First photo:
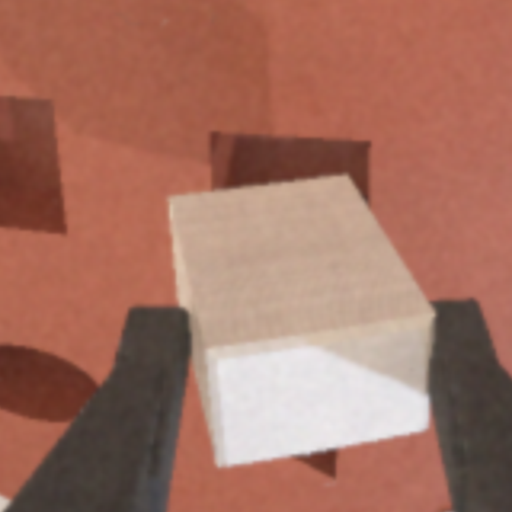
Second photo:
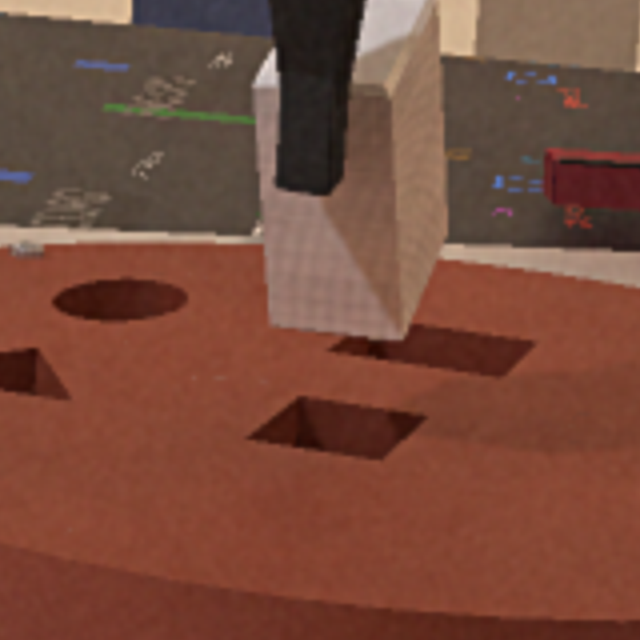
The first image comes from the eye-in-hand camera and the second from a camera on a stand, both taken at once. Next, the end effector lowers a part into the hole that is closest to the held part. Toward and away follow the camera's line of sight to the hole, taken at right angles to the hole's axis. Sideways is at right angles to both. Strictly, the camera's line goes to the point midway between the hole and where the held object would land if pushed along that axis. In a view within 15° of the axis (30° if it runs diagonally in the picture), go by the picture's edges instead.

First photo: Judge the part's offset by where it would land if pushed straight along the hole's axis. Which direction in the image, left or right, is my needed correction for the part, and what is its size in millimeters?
Right, 1 mm
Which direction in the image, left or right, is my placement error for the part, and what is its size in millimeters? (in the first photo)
Left, 1 mm
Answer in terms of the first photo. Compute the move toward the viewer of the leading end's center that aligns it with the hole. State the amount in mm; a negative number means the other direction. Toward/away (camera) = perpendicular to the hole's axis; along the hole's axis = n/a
-1
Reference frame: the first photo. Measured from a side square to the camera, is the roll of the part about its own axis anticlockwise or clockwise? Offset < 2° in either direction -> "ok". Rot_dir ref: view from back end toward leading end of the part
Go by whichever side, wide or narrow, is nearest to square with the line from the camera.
clockwise
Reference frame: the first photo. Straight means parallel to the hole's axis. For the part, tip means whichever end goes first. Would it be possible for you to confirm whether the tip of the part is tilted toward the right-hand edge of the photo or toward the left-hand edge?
It is tilted toward the left-hand edge.
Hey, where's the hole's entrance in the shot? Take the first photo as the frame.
[289, 187]
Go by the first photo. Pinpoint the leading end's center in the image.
[260, 236]
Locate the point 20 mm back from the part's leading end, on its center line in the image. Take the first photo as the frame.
[285, 298]
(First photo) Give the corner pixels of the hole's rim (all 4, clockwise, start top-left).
[208, 131], [370, 141], [367, 241], [213, 230]
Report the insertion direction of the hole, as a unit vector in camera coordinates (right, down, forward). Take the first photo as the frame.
[0.14, -0.31, 0.94]
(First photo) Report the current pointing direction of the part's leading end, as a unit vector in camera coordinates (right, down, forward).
[-0.25, -0.33, 0.91]
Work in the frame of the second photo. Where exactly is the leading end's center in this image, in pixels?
[361, 284]
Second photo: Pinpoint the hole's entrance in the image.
[339, 427]
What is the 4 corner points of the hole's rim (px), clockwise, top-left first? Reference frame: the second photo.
[244, 439], [300, 395], [429, 416], [380, 461]
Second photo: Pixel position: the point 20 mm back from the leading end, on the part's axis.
[354, 176]
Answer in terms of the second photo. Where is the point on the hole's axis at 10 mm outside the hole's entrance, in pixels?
[344, 365]
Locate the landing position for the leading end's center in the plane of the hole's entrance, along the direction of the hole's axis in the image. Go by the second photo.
[348, 427]
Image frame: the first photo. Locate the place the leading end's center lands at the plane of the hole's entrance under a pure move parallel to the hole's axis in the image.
[283, 181]
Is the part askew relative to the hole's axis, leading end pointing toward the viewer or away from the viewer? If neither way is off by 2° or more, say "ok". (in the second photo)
away
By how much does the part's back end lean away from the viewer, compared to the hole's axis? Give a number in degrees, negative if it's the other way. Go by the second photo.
-22
